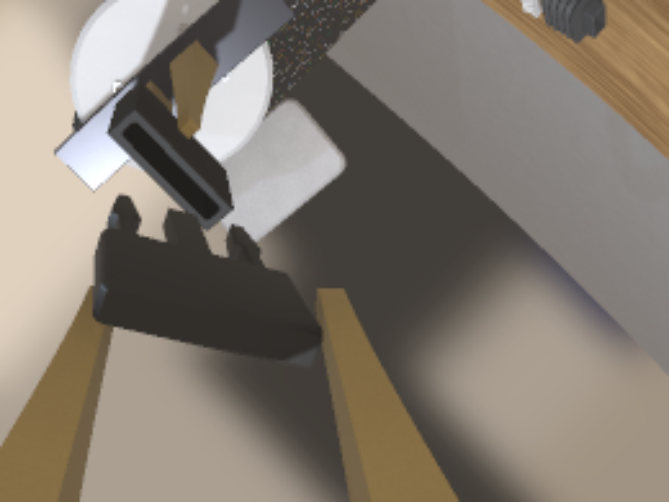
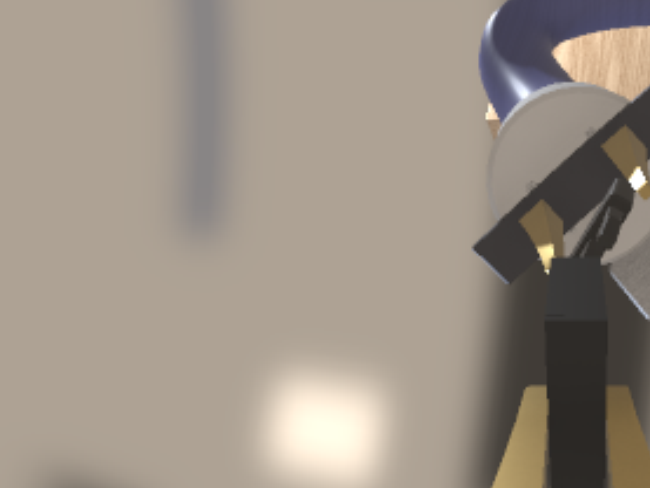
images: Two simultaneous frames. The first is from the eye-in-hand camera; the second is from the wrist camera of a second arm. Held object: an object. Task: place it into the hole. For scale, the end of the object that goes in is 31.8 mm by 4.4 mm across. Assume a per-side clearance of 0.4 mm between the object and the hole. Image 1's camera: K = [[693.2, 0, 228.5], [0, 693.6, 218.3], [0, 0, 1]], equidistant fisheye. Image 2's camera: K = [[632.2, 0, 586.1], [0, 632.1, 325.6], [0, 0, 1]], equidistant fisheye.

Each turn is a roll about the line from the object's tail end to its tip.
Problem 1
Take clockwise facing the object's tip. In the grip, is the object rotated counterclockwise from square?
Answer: Yes
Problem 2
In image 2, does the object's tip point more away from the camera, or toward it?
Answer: Toward
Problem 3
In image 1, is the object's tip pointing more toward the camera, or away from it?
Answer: Away
